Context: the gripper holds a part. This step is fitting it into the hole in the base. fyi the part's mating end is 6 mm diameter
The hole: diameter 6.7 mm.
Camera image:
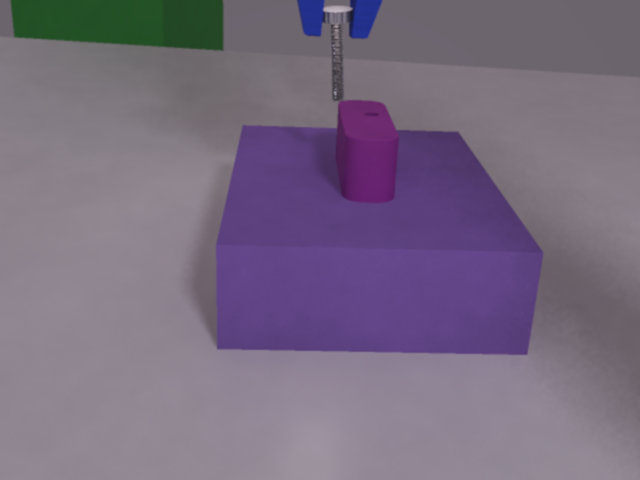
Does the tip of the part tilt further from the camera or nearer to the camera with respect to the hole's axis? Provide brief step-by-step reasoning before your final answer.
If it were straight, the part would be seen about 77° from end-on
It's seen about 73° from end-on
Its top leans 77 - 73 = 4° nearer to the camera, so its tip points further from the camera
Final answer: Further
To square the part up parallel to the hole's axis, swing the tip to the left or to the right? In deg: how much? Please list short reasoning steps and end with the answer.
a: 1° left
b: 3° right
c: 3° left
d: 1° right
Tip at (337,100)
30 mm back along its center line: (336,35)
If it were straight, that would be at (341,34)
The difference has a component of 3.9 px to the left
At about 2.21 px/mm, that's 3.9 / 2.21 = 1.8 mm
Its top leans asin(1.8 / 30) = 3° that way, so its tip points to the right
Final answer: c
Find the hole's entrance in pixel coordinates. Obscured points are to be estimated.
(371,114)
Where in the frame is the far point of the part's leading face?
(338,98)
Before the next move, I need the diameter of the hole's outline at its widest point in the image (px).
14 px
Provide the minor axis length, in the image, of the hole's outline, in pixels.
3 px
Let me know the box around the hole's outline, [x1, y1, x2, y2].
[364, 112, 378, 116]
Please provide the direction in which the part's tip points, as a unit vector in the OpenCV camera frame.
[0.02, 0.89, 0.45]
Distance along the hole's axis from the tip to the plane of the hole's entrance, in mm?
6.2 mm
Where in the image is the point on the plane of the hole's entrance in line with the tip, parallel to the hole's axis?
(337,113)
